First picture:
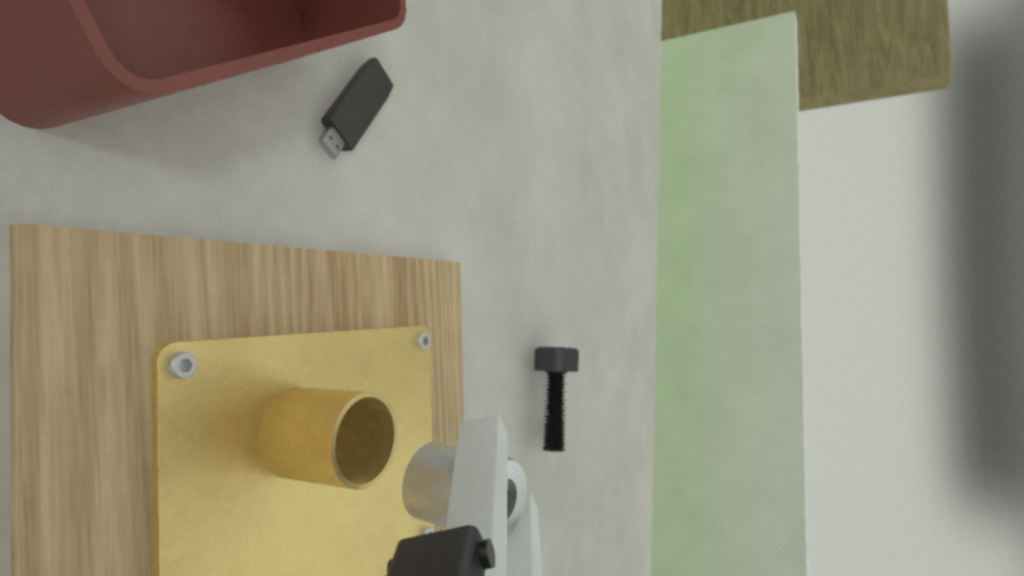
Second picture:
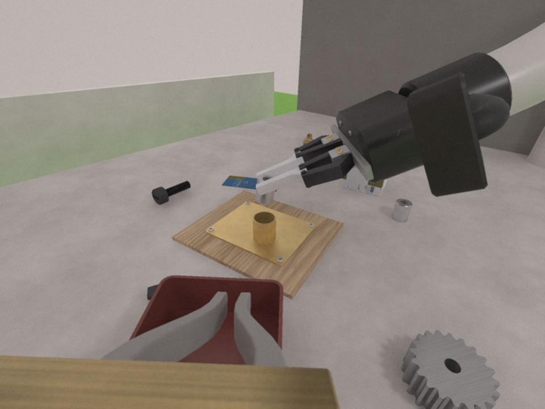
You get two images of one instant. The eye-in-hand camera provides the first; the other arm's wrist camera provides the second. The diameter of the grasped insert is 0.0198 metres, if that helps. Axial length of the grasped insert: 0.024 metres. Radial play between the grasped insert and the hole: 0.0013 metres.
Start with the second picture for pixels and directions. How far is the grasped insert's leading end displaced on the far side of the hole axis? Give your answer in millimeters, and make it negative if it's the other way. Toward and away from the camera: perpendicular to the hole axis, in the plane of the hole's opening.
13
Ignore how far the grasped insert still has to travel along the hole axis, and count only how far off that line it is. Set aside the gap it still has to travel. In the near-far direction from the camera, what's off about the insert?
It's too far from the camera.
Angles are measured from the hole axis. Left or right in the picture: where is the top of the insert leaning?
Right
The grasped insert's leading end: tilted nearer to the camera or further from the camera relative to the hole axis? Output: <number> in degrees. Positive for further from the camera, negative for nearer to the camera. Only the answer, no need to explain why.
0
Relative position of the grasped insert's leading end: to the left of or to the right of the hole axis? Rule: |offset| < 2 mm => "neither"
neither
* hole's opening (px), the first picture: (366, 440)
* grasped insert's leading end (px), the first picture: (429, 480)
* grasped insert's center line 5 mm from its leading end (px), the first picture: (443, 484)
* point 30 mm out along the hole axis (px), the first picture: (462, 450)
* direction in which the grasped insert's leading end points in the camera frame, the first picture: [-0.82, -0.03, 0.57]
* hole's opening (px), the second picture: (264, 217)
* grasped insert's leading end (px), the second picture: (264, 199)
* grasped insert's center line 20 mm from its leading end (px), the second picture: (266, 182)
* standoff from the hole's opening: 15 mm
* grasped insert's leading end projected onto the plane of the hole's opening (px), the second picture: (264, 211)
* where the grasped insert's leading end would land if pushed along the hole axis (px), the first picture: (384, 473)
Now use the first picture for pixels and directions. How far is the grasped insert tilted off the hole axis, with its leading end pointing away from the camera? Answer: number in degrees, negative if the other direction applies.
5
